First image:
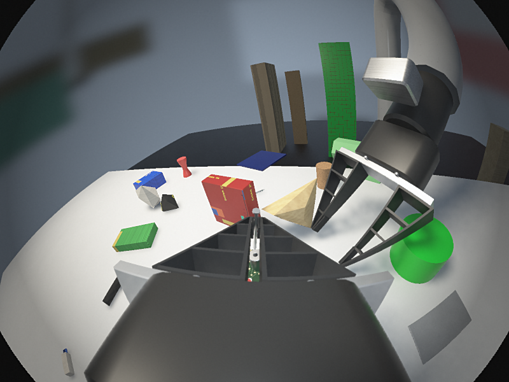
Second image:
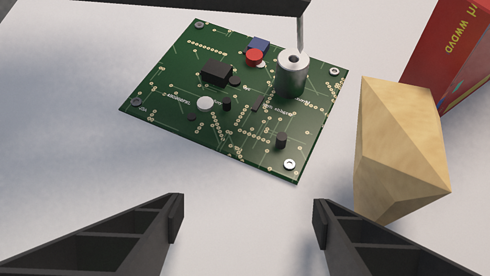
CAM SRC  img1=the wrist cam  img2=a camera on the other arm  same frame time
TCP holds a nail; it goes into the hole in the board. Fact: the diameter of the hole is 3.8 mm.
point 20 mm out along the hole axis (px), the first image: [250, 239]
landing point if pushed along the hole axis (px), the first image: [255, 252]
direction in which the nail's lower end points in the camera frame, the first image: [-0.02, 0.79, 0.61]
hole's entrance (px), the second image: [293, 58]
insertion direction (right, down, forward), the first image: [0.18, 0.83, 0.52]
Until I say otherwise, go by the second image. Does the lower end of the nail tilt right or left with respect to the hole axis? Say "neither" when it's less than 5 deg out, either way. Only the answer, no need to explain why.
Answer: right
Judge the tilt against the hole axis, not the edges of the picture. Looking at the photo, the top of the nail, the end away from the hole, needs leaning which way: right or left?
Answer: right
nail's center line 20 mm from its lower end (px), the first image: [255, 235]
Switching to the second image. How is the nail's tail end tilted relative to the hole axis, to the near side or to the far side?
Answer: near side
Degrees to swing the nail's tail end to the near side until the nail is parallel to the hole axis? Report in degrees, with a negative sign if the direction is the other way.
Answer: -11
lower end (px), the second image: [300, 53]
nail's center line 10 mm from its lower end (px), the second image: [300, 36]
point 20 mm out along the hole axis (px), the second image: [300, 17]
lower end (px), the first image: [254, 250]
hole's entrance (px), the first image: [255, 254]
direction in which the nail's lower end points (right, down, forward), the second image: [0.13, 0.42, 0.90]
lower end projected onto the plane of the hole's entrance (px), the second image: [299, 60]
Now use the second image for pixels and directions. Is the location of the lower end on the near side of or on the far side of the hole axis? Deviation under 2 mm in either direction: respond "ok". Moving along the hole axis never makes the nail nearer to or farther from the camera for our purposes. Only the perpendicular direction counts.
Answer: ok
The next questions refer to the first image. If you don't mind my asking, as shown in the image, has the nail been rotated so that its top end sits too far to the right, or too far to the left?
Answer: Its top end sits 10° too far to the right.
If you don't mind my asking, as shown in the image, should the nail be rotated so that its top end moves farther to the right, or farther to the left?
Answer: Its top end should move 10° farther to the left.
